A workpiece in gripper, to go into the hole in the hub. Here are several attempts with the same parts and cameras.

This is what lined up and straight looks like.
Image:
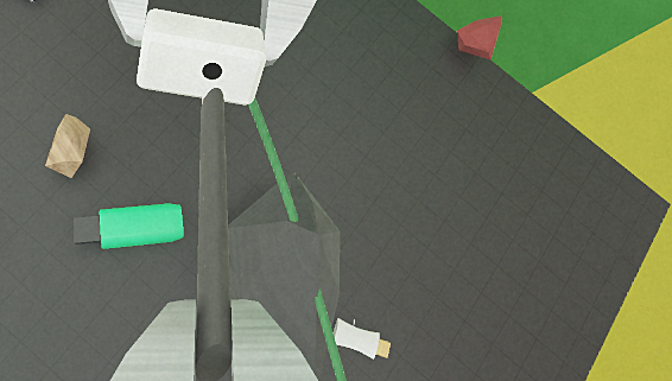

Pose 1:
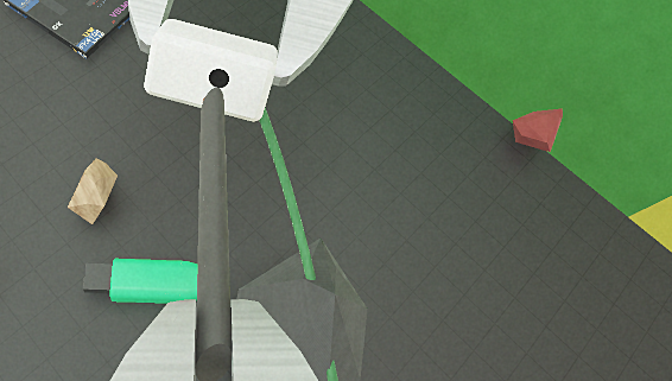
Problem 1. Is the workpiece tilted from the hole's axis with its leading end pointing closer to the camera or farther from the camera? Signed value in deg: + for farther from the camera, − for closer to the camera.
-9
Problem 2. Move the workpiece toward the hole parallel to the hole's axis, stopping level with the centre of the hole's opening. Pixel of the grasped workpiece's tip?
(215, 84)
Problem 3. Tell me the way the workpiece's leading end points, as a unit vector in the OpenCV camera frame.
[-0.02, -0.64, 0.77]

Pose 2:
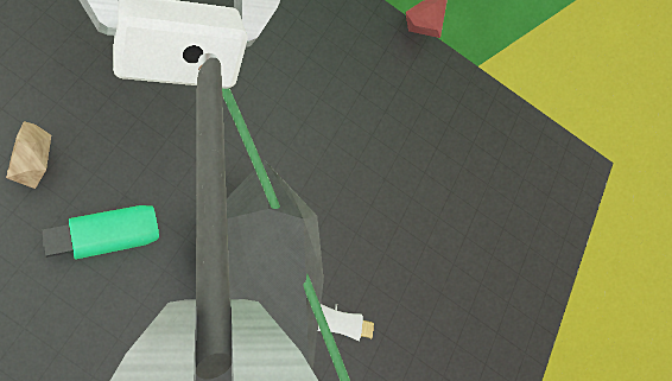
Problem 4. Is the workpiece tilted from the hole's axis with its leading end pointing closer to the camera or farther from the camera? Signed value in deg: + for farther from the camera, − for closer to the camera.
-9
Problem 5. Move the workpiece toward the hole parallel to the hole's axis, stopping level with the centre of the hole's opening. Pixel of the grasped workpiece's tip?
(203, 40)
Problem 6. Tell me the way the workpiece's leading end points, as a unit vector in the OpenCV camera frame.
[-0.03, -0.76, 0.65]

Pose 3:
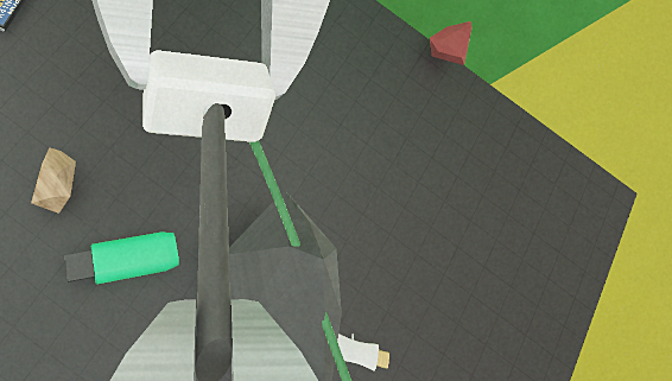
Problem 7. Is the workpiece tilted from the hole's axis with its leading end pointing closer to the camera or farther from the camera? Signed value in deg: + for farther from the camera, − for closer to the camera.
5
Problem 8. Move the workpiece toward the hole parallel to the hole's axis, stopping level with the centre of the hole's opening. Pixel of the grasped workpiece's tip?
(212, 109)
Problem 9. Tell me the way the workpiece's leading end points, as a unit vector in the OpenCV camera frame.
[-0.02, -0.58, 0.82]

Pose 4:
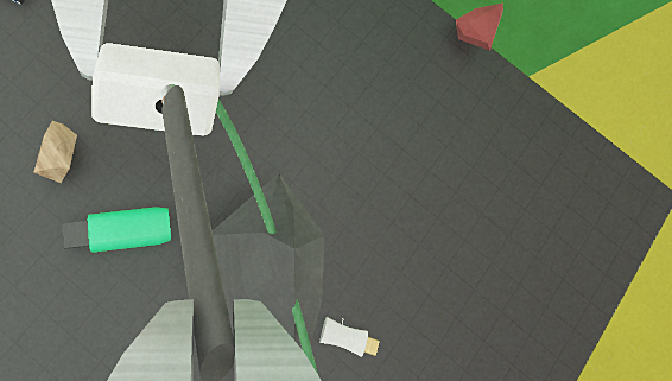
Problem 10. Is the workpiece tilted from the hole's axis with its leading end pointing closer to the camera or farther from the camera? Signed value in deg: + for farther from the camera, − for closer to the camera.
4
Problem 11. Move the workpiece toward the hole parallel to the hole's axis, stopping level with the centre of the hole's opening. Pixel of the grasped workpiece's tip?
(172, 82)
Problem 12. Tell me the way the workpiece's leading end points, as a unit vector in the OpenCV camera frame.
[-0.17, -0.65, 0.74]
